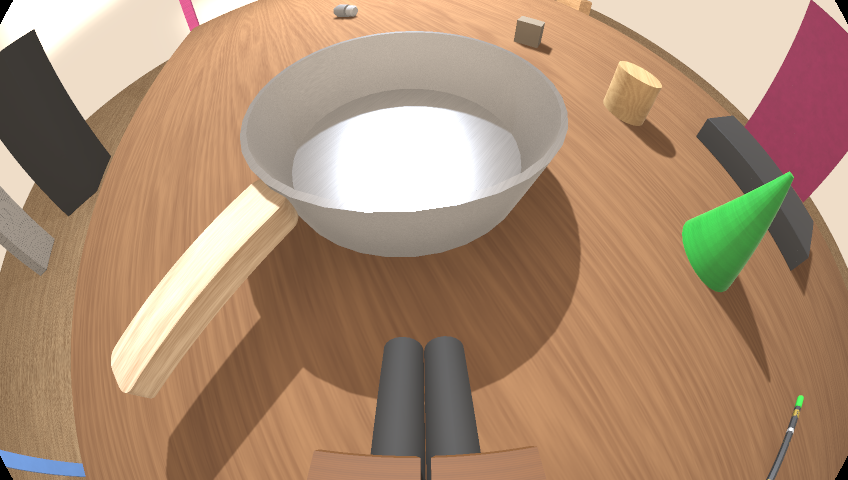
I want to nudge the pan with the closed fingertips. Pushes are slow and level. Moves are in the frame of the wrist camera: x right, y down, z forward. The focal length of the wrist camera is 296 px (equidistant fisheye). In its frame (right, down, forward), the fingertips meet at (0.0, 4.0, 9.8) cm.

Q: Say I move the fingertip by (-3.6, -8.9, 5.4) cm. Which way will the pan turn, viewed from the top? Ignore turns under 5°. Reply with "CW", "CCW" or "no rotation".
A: CW
